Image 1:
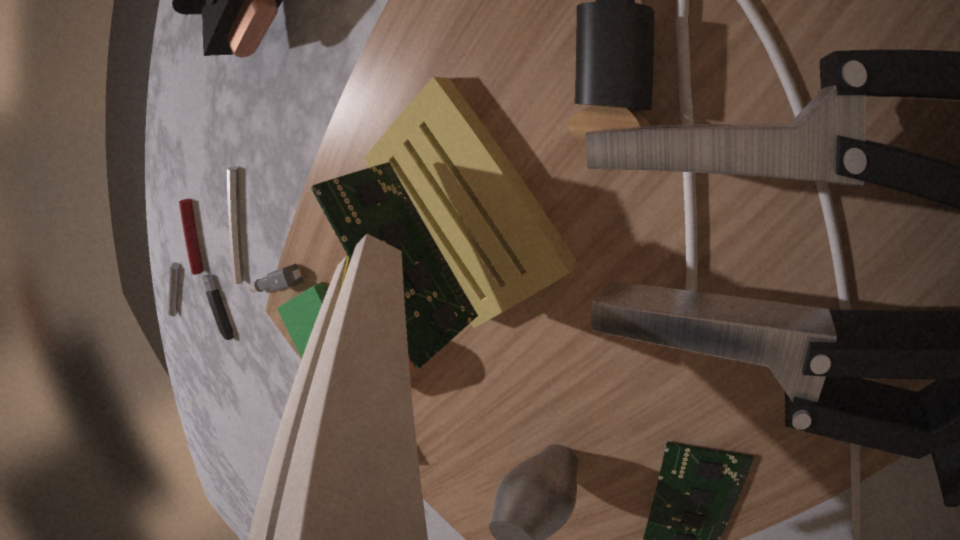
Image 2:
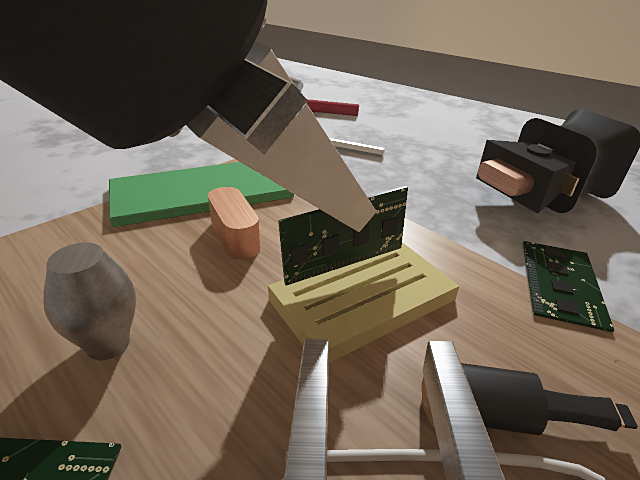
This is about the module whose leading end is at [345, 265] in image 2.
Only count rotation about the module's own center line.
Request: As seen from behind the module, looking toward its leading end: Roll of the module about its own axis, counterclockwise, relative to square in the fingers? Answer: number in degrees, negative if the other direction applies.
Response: -6.9
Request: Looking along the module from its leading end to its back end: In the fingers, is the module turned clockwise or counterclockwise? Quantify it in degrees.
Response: 6.9° counterclockwise
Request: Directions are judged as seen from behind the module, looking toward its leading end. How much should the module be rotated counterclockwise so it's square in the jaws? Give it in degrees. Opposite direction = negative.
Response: +6.9
